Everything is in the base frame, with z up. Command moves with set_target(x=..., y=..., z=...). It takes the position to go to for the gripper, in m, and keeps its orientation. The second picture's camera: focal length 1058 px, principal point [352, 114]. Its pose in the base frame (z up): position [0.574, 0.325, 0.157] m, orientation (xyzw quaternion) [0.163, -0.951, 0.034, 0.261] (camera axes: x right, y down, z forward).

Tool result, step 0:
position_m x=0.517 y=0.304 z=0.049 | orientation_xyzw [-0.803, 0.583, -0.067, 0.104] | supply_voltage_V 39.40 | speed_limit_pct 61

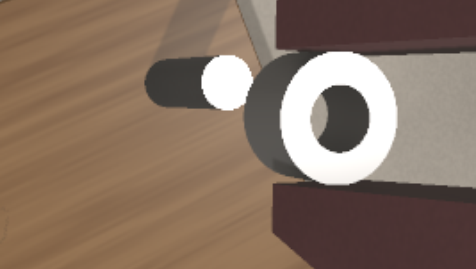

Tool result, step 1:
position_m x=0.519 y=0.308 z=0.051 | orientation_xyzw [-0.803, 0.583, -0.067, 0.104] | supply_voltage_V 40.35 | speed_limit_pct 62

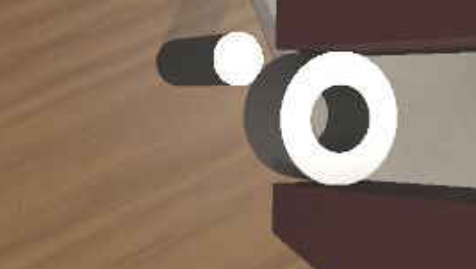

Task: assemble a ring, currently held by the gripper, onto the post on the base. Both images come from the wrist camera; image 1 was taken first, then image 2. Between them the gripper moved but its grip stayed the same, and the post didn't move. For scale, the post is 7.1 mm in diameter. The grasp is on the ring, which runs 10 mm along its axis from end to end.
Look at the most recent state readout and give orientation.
[-0.803, 0.583, -0.067, 0.104]

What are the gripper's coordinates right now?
x=0.519 y=0.308 z=0.051

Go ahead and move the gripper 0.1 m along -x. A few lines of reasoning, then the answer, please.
Now at x=0.519 y=0.308 z=0.051
Move by x=-0.100 y=0.000 z=0.000
x: 0.519 - 0.100 = 0.419
y: 0.308 + 0.000 = 0.308
z: 0.051 + 0.000 = 0.051
Answer: set_target(x=0.419, y=0.308, z=0.051)
